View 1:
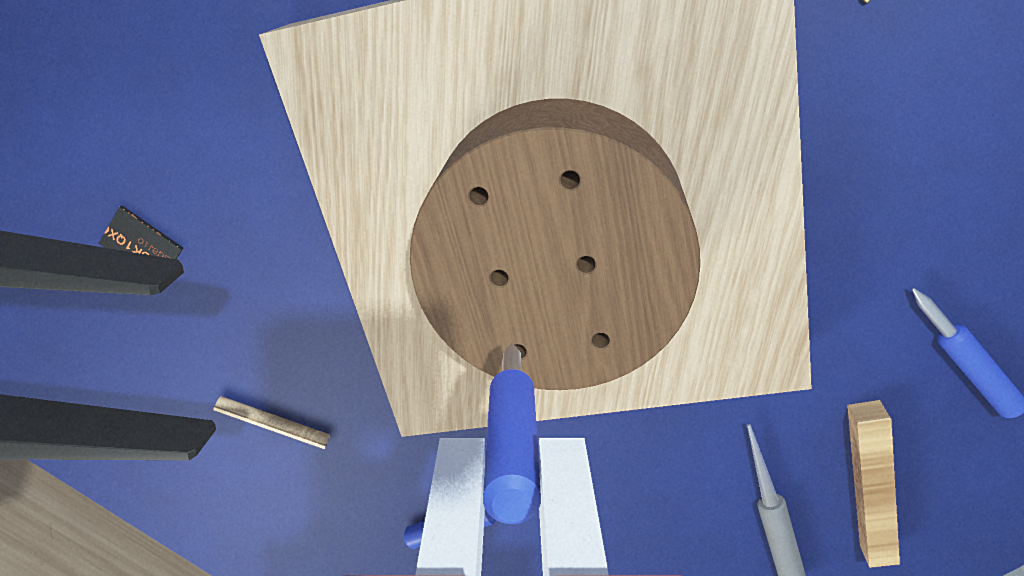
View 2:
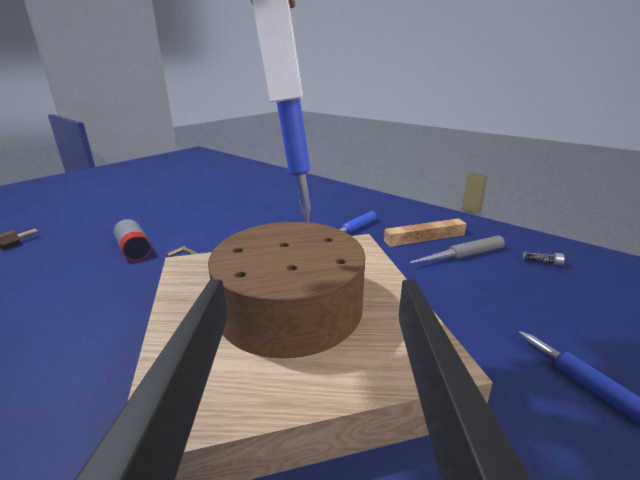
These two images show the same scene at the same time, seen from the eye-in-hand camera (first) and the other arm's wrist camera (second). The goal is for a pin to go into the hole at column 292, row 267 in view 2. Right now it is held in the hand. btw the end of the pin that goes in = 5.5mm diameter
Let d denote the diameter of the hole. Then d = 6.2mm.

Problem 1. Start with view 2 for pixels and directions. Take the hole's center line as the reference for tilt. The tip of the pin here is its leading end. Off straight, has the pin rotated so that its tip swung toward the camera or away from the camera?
Toward the camera

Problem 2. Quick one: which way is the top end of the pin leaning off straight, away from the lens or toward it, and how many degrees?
Away from the lens, 6°

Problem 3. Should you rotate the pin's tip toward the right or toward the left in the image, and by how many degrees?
Toward the left, 7°

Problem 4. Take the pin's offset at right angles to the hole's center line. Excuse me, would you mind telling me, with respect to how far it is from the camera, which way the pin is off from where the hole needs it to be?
Too far from the camera

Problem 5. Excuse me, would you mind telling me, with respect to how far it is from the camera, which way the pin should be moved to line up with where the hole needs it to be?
Nearer the camera
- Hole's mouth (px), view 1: (499, 278)
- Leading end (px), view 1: (512, 344)
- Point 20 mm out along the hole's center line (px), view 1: (492, 306)
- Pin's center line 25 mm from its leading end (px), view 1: (512, 380)
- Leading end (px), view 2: (308, 222)
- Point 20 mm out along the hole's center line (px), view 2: (290, 236)
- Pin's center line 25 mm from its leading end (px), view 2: (301, 179)
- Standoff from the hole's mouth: 26 mm
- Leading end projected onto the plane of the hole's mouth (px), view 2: (308, 261)
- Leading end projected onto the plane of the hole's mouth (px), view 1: (519, 304)

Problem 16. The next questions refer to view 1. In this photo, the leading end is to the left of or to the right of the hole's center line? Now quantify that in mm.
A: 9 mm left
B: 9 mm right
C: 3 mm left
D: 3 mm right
B

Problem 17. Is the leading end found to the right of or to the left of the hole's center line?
Right
